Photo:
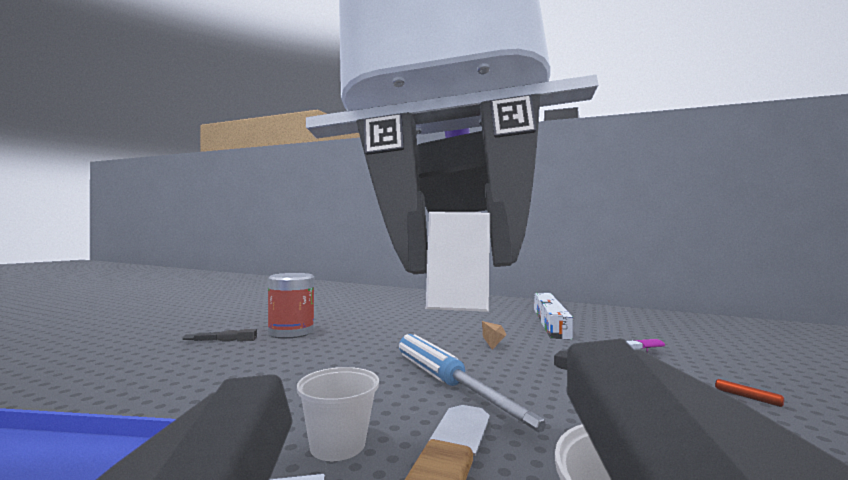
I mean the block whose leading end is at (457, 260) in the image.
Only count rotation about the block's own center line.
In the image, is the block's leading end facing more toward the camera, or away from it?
Toward
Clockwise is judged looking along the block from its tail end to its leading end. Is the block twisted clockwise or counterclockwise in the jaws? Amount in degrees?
7 deg counterclockwise
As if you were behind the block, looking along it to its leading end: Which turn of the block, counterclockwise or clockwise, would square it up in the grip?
Clockwise
